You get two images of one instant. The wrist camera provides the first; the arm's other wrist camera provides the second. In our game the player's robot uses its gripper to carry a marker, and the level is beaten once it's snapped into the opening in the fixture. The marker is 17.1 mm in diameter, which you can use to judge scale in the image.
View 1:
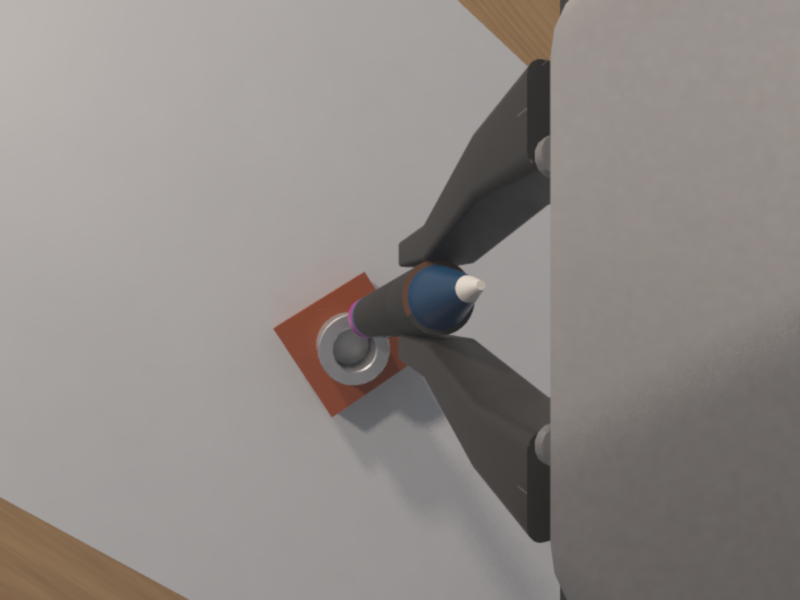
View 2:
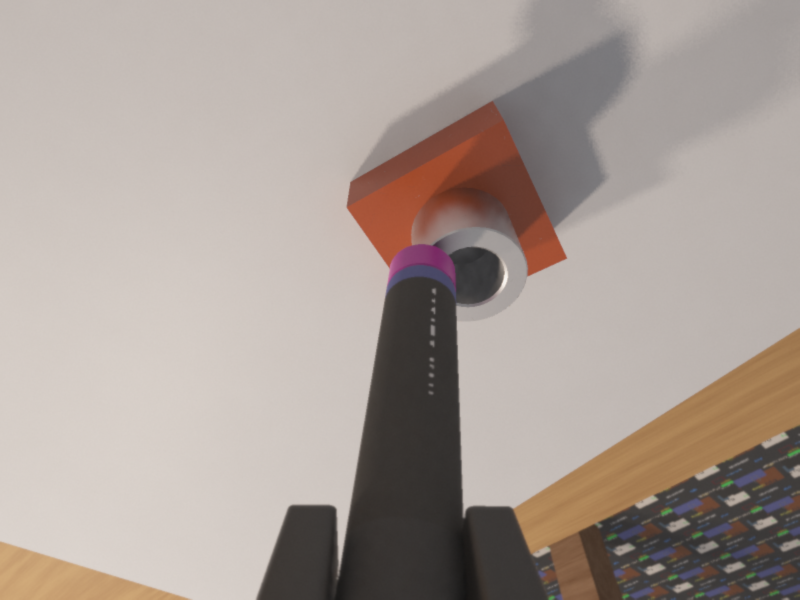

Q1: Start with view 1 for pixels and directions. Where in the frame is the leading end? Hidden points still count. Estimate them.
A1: (367, 317)

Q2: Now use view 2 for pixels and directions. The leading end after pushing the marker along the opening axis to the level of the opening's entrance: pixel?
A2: (421, 261)

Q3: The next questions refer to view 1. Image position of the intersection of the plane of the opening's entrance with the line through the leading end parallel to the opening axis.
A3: (365, 317)

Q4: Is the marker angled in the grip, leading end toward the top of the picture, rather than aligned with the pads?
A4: No

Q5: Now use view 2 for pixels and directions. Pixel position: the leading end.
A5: (422, 271)

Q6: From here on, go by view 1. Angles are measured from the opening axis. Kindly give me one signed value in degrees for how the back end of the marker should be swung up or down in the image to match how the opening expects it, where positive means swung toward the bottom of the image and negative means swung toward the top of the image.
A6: +4.9°

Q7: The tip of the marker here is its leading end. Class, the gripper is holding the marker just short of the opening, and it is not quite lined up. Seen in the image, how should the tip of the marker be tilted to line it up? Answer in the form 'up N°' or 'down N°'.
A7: up 4.9°

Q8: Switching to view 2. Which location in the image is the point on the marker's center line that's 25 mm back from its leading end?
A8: (418, 329)

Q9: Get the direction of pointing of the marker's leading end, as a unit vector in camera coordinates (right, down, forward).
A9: [0.07, -0.56, 0.83]

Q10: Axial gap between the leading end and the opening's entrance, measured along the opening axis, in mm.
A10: 5 mm

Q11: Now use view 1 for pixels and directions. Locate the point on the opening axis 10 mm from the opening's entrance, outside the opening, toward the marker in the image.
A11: (357, 352)

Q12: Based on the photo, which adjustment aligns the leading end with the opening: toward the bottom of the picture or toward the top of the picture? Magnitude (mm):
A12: 14 mm down

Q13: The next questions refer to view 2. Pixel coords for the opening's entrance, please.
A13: (470, 278)

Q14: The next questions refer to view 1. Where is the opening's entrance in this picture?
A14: (354, 349)

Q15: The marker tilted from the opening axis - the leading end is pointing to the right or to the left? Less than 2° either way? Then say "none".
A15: none

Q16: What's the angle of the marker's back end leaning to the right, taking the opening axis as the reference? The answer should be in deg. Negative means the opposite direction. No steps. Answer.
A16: 1.3

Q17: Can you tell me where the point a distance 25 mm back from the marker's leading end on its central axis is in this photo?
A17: (379, 314)

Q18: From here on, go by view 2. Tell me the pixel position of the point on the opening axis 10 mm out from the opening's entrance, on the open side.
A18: (475, 299)

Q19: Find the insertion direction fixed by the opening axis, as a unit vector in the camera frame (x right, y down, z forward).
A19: [-0.01, -0.58, 0.81]

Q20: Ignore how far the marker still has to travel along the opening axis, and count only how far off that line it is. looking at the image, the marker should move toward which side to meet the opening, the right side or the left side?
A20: the right side

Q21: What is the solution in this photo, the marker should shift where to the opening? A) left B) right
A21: B
